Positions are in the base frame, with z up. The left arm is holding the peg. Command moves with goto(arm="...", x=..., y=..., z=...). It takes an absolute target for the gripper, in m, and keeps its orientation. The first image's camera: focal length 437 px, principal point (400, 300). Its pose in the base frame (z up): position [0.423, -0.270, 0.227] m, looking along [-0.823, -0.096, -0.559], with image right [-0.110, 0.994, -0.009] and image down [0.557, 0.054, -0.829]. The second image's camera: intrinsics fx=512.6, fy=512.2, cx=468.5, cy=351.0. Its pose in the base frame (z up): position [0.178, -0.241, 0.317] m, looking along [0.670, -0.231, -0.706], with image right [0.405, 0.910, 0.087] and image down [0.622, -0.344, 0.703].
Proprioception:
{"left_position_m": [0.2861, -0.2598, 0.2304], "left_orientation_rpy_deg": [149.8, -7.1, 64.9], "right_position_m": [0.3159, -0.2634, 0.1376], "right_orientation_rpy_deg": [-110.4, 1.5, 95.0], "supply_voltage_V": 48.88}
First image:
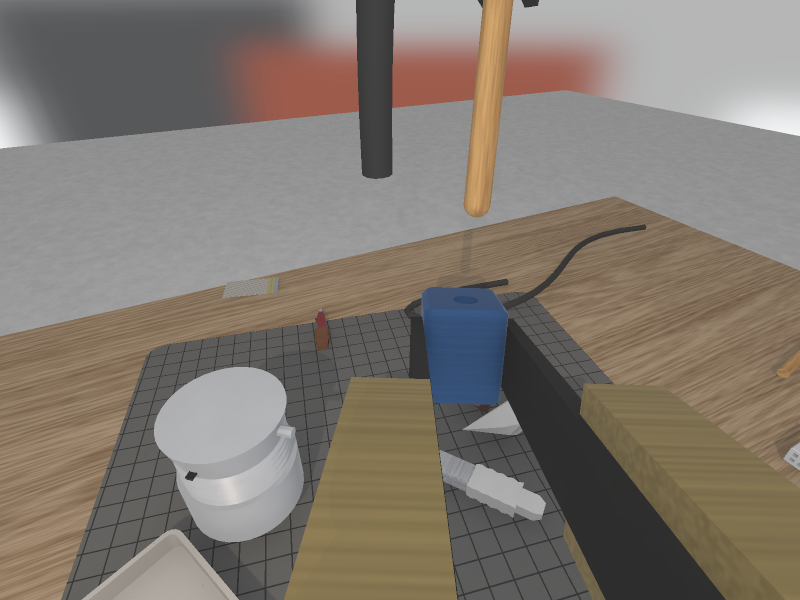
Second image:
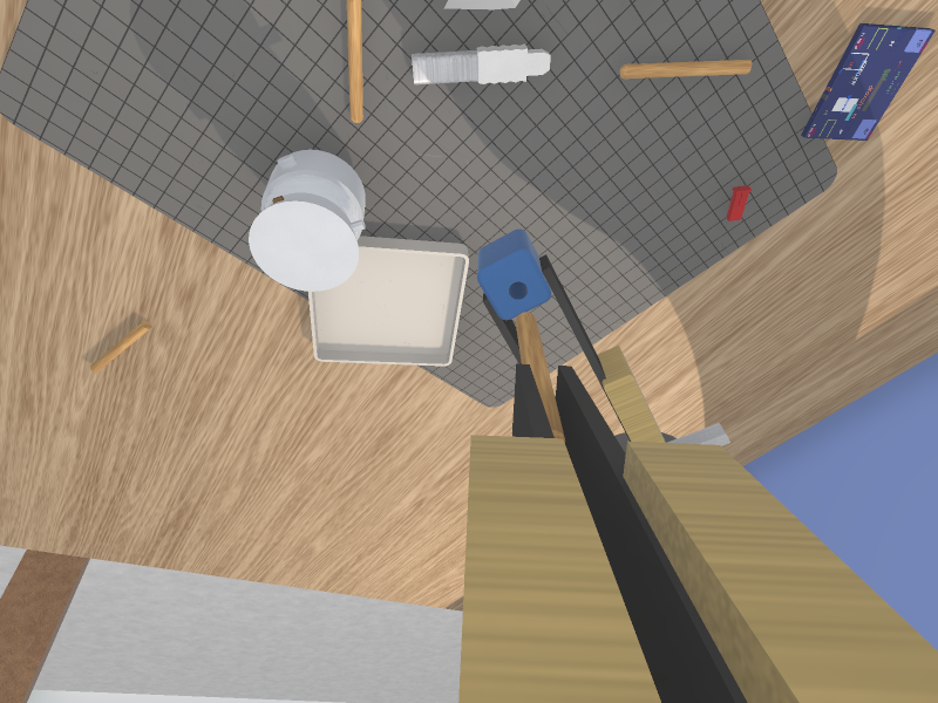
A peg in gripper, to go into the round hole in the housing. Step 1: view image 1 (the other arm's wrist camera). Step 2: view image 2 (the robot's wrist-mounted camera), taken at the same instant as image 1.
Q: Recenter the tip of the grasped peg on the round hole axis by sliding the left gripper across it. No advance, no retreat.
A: goto(arm="left", x=0.2853, y=-0.2609, z=0.2302)
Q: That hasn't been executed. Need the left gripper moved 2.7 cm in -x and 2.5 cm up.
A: goto(arm="left", x=0.2591, y=-0.2598, z=0.2554)
